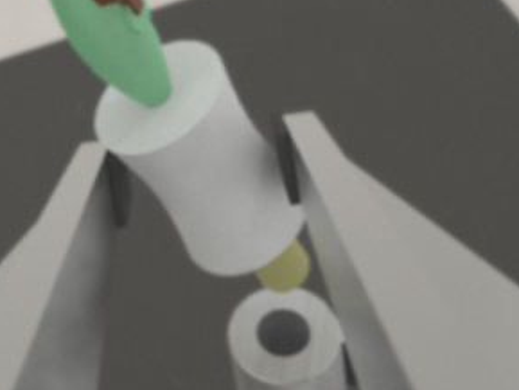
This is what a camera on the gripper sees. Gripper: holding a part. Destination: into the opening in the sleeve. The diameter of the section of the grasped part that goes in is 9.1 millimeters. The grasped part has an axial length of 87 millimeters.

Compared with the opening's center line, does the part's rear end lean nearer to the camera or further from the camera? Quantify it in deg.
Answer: Further, 1 degree
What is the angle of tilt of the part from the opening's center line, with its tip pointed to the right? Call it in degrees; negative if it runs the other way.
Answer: 20
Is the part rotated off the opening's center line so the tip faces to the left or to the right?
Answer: Right
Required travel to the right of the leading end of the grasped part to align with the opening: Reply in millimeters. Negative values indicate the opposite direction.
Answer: -1.9
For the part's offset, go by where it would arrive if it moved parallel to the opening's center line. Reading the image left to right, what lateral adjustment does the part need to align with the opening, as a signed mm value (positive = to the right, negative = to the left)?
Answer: -1.9 mm
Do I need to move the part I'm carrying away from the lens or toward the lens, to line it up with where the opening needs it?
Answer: I need to move it toward the lens.
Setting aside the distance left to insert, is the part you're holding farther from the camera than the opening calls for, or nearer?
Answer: Farther
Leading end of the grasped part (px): (285,270)
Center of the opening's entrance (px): (283,332)
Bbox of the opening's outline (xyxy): [256, 308, 311, 357]
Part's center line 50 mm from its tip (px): (144,77)
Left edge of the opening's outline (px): (256,334)
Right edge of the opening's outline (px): (310,330)
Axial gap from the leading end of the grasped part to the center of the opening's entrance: 10.4 mm
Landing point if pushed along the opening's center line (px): (291,309)
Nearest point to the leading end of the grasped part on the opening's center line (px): (277,293)
